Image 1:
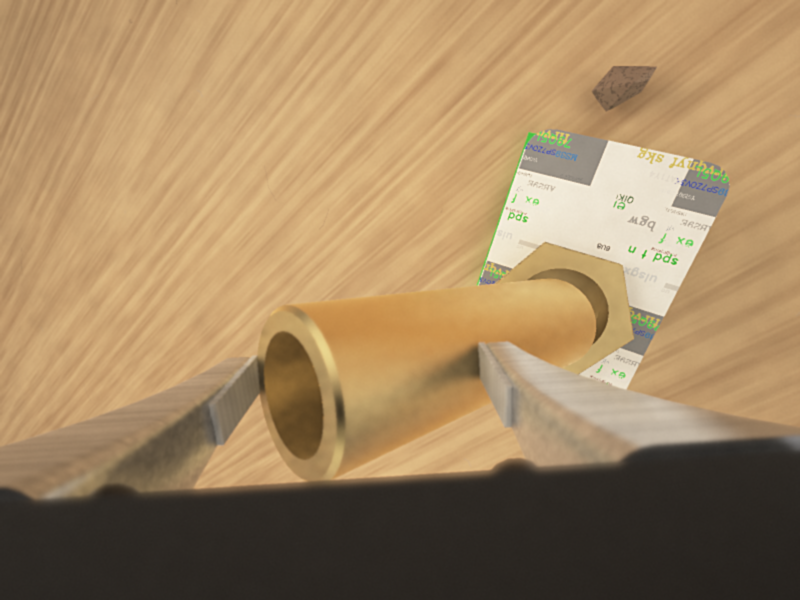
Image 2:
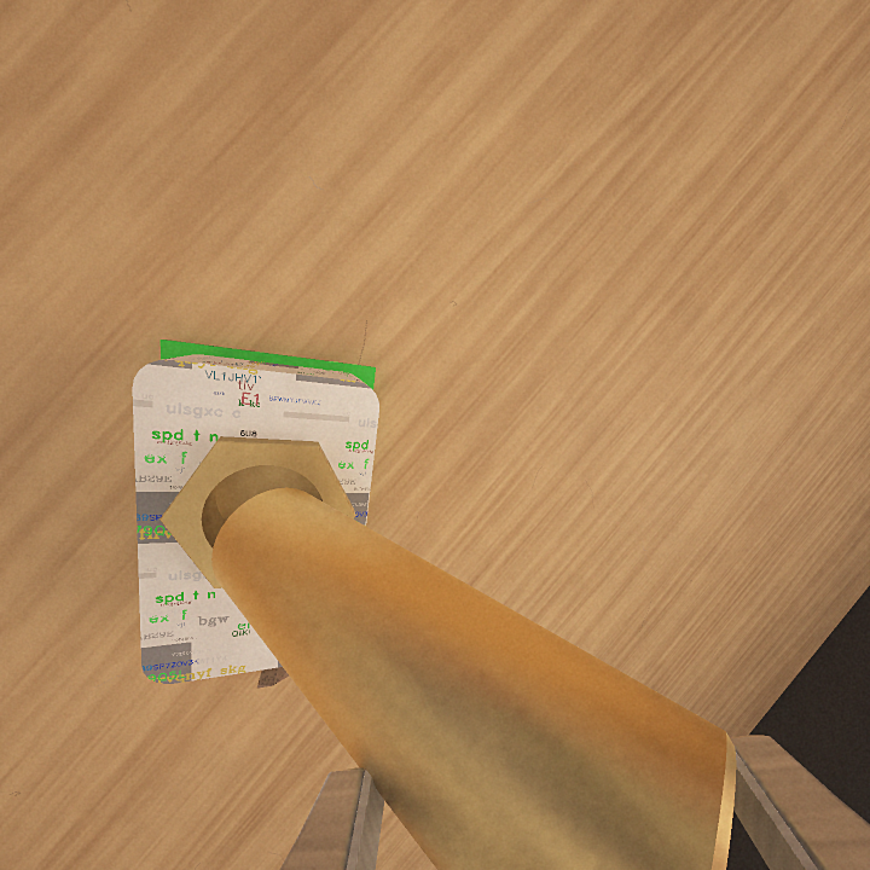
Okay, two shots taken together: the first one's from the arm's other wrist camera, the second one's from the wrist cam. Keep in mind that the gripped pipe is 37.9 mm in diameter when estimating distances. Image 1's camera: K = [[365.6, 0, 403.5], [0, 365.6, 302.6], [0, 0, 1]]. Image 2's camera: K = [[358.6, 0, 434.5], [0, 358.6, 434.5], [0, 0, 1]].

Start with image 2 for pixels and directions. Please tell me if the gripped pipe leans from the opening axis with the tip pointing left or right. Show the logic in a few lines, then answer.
Tip at (275, 542)
50 mm back along its center line: (366, 619)
If it were straight, that would be at (257, 666)
The difference has a component of 104.1 px right
At about 4.56 px/mm, that's 104.1 / 4.56 = 22.8 mm
Its rear end leans asin(22.8 / 50) = 27° that way, so its tip points left
Final answer: Left
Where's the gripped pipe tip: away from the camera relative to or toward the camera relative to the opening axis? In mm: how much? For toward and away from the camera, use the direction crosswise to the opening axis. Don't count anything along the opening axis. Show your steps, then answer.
Image 2: tip at (275, 542), opening at (266, 517)
Image 1: tip at (549, 322), opening at (557, 313)
Let g be the gap along the axis, d the offset away from image 2's camera, and s the offset to the right in image 2
s ≈ 4.4 mm
In image 2 it looks 7.6 mm out along the axis: 0.45 g + 0.89 d - 0.03 s = 7.6
In image 1 it looks 3.3 mm out along the axis: 0.24 g - 0.75 d - 0.61 s = 3.3
Solving: g = 20.2 mm, d = -1.5 mm
Final answer: Toward, 1.5 mm
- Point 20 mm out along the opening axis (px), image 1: (560, 324)
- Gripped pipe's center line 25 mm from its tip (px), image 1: (518, 331)
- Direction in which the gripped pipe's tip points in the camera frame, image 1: [0.73, -0.09, 0.68]
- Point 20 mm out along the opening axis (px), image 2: (260, 545)
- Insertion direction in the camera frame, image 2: [-0.33, -0.25, 0.91]
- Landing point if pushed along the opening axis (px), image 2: (279, 515)
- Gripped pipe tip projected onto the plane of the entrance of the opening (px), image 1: (547, 311)
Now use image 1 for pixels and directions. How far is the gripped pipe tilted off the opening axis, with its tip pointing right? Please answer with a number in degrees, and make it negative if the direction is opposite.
28
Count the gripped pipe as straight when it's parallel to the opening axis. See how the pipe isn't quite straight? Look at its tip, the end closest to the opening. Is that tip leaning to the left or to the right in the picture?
Right
